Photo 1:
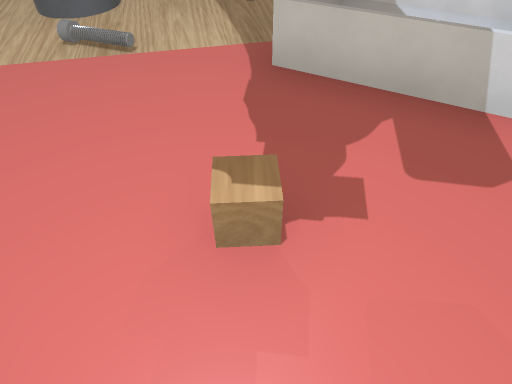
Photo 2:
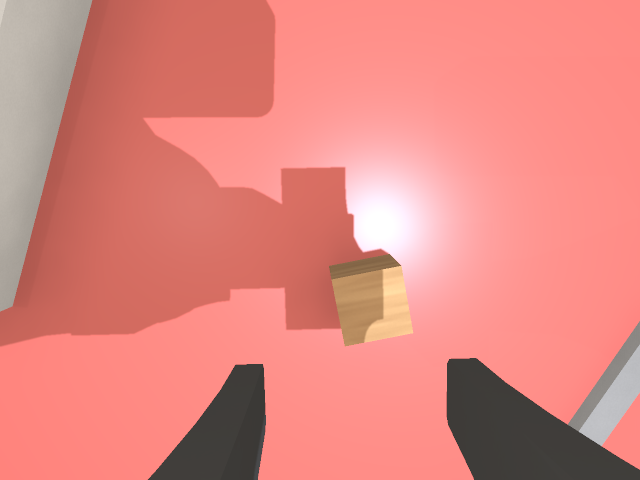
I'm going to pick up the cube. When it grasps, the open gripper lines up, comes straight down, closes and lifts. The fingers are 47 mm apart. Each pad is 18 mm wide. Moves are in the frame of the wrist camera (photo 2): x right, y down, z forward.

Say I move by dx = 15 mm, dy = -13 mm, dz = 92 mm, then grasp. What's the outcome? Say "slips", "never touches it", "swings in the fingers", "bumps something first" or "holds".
holds
